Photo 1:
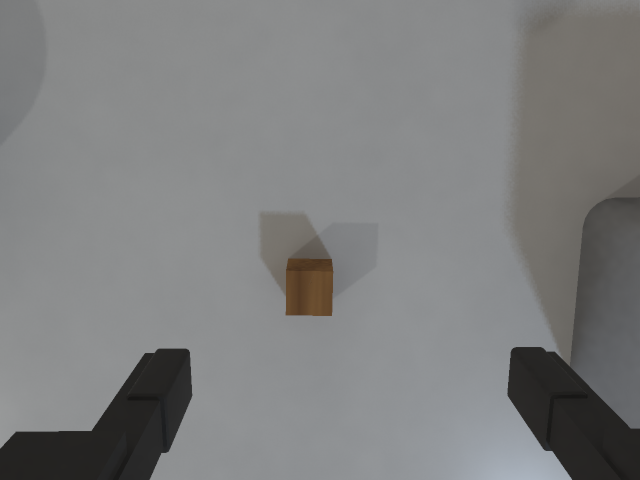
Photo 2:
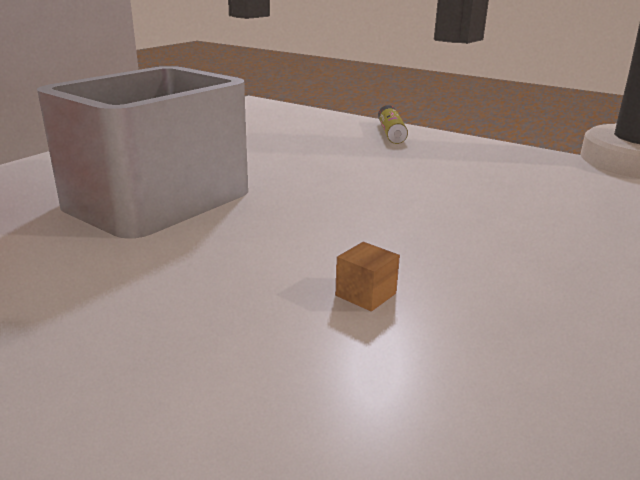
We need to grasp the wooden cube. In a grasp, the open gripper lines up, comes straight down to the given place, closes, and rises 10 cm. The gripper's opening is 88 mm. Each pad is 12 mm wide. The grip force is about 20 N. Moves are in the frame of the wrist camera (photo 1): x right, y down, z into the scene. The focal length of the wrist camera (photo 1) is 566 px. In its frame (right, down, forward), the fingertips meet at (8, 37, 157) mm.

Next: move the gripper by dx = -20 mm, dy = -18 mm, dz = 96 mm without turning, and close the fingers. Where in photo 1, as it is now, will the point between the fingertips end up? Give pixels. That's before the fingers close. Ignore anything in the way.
(294, 282)

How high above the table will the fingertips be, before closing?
25 mm

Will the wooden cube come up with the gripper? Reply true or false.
false

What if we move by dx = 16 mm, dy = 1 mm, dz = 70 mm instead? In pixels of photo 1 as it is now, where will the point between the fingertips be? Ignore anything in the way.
(381, 333)

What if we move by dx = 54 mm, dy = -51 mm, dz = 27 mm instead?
(512, 195)

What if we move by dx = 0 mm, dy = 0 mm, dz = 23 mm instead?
(346, 356)
